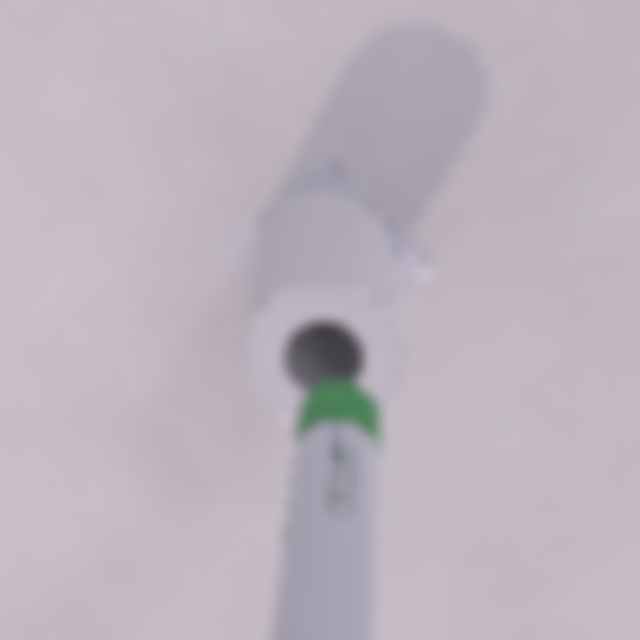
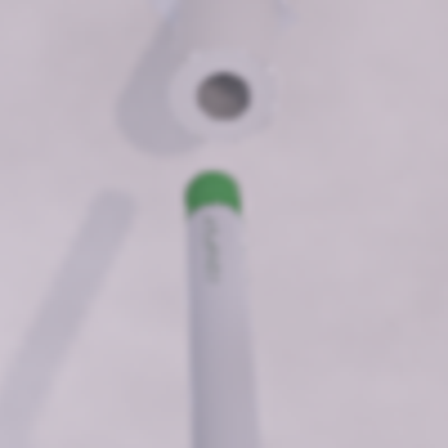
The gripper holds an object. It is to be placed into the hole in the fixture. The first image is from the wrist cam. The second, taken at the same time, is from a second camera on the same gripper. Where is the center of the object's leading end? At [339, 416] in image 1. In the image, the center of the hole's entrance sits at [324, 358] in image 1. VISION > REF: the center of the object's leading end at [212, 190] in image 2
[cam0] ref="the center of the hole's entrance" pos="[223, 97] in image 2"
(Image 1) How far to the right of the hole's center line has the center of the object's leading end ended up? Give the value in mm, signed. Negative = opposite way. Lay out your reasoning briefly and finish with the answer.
Leading end at [339, 416], hole at [324, 358]
Gap along the axis ≈ 25.5 mm
Pushed straight in, it lands at [335, 328]
Its miss has a component of 12.4 px to the right
Scale that way ≈ 7.73 px/mm
Offset = 12.4 / 7.73 = 1.6 mm
=> 1.6

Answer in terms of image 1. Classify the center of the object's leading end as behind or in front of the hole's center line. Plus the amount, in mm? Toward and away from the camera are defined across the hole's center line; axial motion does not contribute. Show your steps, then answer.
Image 1: leading end at [339, 416], hole at [324, 358]
Image 2: leading end at [212, 190], hole at [223, 97]
Let g be the gap along the axis, d the offset away from image 1's camera, and s the offset to the right in image 1
s ≈ 1.6 mm
In image 1 it looks 6.5 mm out along the axis: 0.4 g + 0.92 d - 0.01 s = 6.5
In image 2 it looks 16.2 mm out along the axis: 0.49 g - 0.87 d + 0.06 s = 16.2
Solving: g = 25.6 mm, d = -4.1 mm
=> 4.1 mm in front
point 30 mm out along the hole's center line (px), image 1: [327, 468]
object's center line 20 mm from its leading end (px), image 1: [333, 501]
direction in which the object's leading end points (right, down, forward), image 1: [0.08, -0.18, 0.98]
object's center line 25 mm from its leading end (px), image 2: [217, 278]
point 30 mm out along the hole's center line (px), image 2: [220, 185]
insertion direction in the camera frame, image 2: [0.02, -0.58, 0.82]
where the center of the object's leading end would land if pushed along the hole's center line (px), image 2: [215, 116]

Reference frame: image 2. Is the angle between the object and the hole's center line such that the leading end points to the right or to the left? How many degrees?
3° left

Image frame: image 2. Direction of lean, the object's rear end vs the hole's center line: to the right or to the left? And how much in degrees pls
3° right
